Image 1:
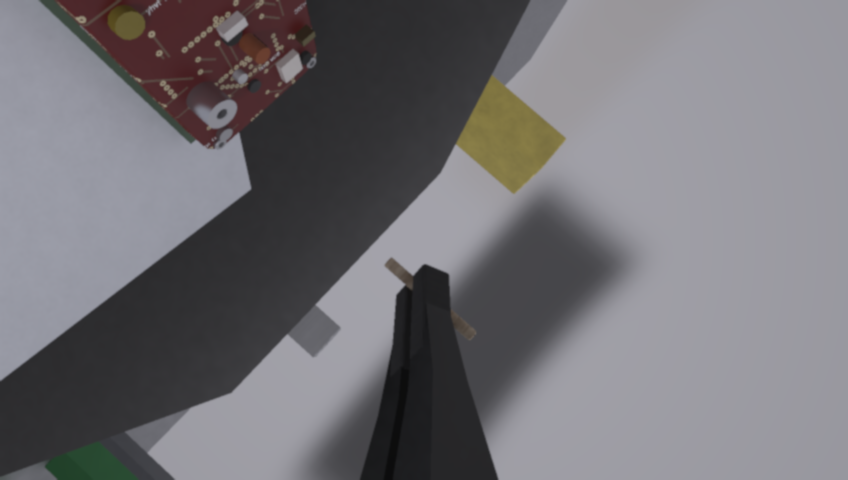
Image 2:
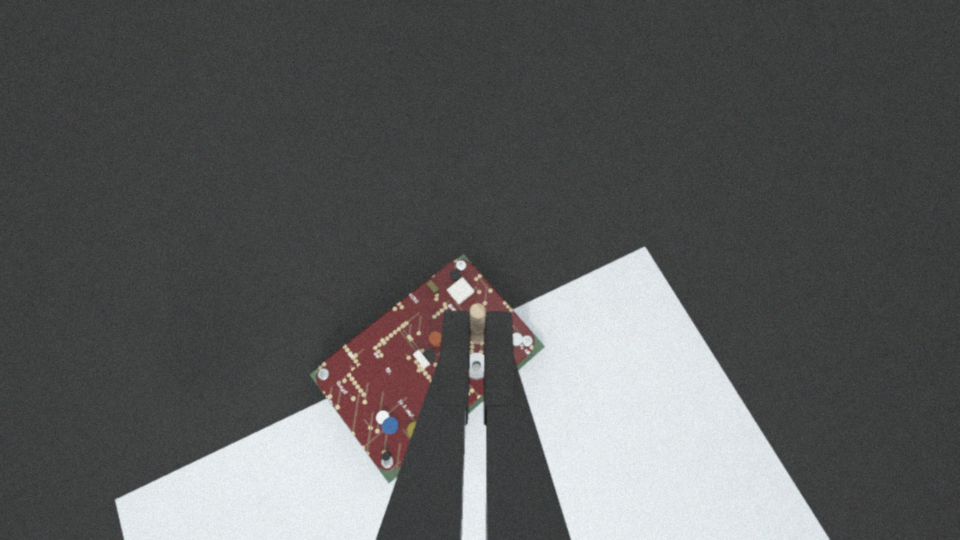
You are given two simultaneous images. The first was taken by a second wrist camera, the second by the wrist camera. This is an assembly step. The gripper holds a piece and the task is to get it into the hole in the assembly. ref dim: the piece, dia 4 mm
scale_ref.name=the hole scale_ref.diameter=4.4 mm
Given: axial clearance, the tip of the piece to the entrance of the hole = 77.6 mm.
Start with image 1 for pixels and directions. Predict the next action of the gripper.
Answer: It's lined up and straight, so guide it straight in.
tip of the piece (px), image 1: x=387, y=261
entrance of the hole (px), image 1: x=222, y=114
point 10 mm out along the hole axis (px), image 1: x=243, y=133
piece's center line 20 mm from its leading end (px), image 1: x=431, y=299
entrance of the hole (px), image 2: x=476, y=365
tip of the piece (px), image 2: x=477, y=338
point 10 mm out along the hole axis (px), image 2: x=476, y=363
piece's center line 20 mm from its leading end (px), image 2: x=477, y=325
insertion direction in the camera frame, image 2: [-0.01, 0.31, 0.95]
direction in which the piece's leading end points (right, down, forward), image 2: [-0.01, 0.31, 0.95]
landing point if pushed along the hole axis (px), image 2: x=476, y=365
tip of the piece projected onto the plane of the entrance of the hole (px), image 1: x=222, y=114
